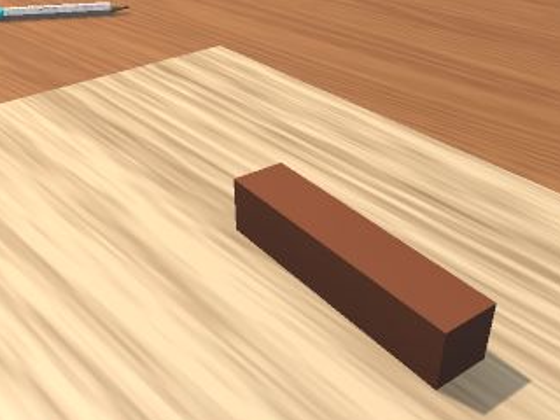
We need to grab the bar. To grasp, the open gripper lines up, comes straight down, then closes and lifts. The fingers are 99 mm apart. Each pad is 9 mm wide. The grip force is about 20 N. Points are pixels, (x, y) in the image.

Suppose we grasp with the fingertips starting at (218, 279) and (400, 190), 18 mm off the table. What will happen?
It's held firmly, and lifts cleanly.
